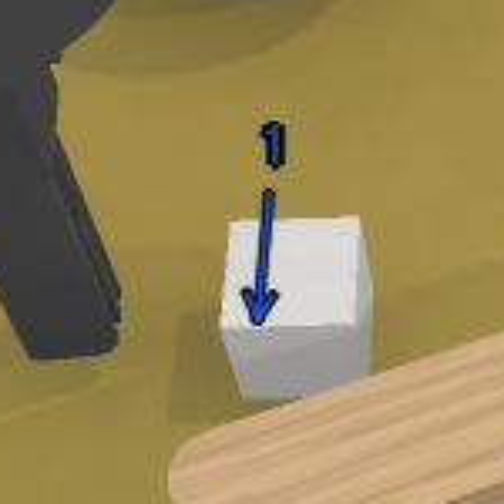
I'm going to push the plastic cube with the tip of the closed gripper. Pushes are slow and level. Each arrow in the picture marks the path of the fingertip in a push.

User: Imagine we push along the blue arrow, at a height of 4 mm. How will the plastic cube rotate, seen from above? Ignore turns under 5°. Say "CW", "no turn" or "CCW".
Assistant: CCW
